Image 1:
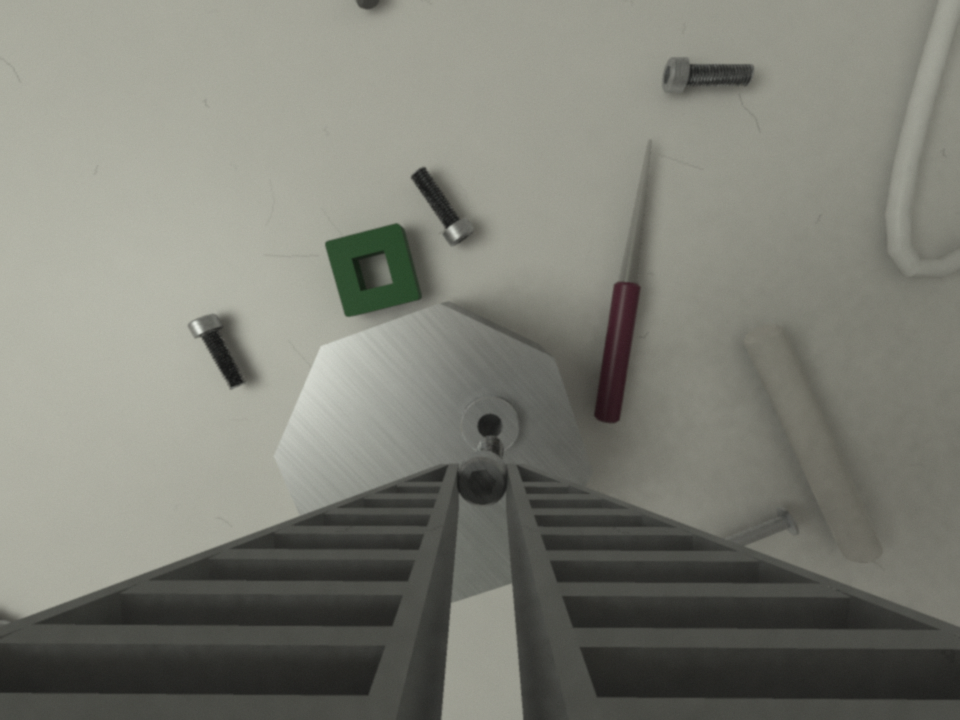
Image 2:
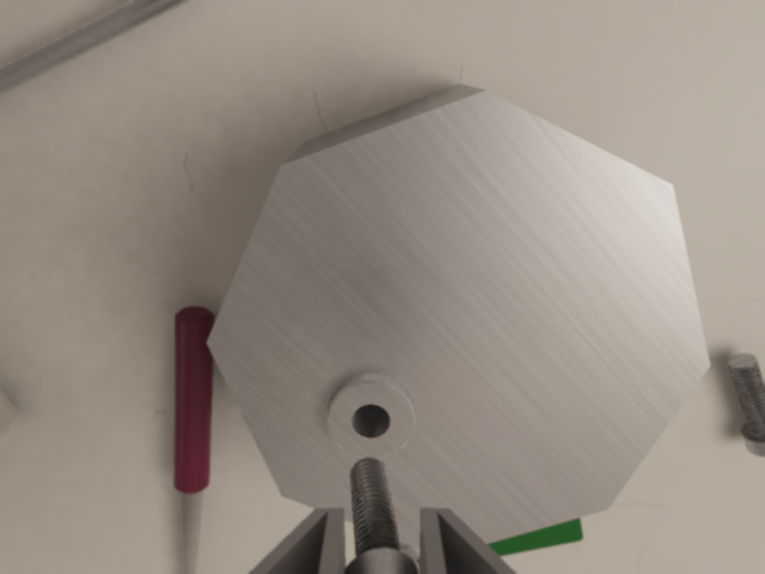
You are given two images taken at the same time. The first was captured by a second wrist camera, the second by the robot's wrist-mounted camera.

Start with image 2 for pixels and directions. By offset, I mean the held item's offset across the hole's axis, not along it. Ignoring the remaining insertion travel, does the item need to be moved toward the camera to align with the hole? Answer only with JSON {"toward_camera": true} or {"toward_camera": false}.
{"toward_camera": false}
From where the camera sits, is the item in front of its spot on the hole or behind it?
in front
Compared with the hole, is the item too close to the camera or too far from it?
Too close
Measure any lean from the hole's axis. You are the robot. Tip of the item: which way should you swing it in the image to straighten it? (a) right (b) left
a
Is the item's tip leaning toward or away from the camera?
It's leaning toward the camera.
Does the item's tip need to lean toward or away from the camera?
It needs to lean away from the camera.
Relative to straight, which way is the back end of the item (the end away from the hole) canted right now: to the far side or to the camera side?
Far side
